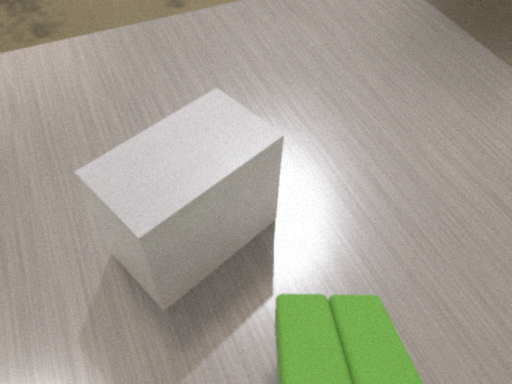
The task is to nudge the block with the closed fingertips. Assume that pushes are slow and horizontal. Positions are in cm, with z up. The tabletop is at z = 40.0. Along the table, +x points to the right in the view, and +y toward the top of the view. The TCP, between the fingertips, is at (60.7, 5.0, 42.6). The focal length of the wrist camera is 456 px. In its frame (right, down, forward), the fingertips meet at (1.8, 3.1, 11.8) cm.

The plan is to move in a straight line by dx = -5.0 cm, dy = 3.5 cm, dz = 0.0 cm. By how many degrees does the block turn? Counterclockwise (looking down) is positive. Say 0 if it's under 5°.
-44

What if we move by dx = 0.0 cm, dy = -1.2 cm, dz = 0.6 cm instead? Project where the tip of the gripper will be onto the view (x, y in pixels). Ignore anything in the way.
(334, 350)

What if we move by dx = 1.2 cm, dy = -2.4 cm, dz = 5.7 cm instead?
(499, 303)
